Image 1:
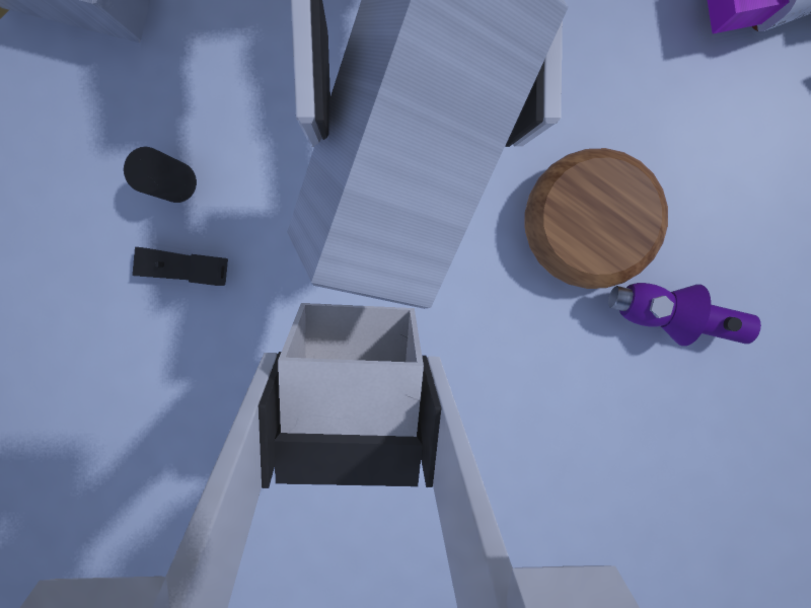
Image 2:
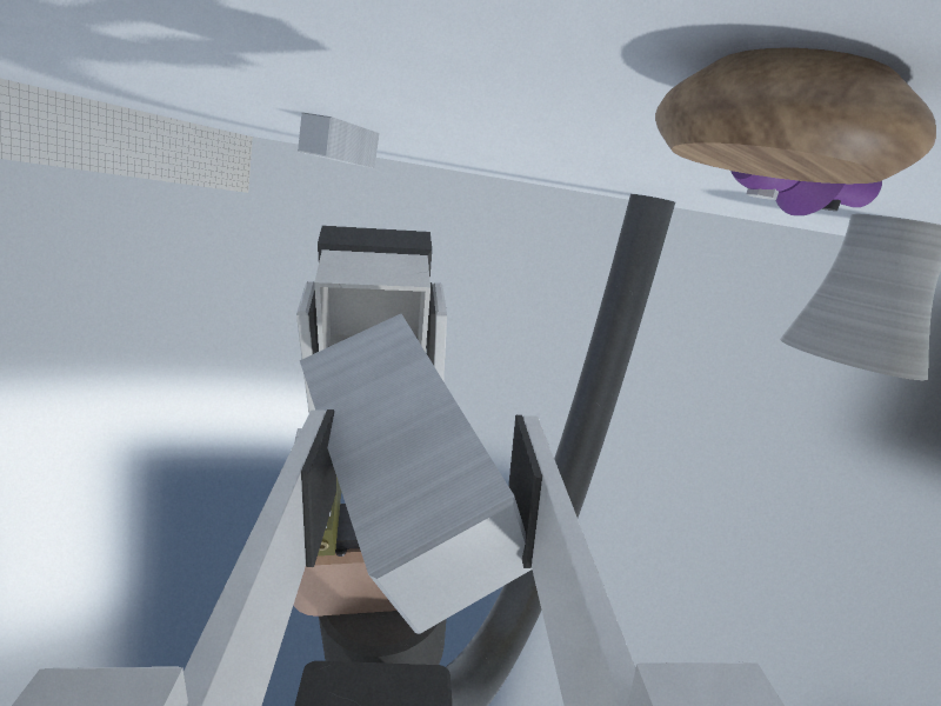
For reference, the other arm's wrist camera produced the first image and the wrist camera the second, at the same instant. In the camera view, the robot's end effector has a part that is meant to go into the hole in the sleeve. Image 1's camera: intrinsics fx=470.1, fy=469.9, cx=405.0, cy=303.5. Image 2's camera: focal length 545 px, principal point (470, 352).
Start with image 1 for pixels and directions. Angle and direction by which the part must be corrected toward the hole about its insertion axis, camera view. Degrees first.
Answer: 20° clockwise
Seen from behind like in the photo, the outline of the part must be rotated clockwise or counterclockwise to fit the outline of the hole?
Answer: clockwise
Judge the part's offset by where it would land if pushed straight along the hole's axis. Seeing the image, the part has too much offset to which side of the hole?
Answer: The left
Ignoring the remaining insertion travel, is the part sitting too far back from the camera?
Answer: No.
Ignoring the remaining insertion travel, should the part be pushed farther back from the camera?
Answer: Yes.
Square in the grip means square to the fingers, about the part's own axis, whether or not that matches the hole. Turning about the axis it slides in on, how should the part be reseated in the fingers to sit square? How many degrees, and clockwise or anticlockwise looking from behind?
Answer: 18 degrees clockwise
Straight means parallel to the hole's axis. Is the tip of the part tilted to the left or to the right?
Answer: The tip is tilted to the left.
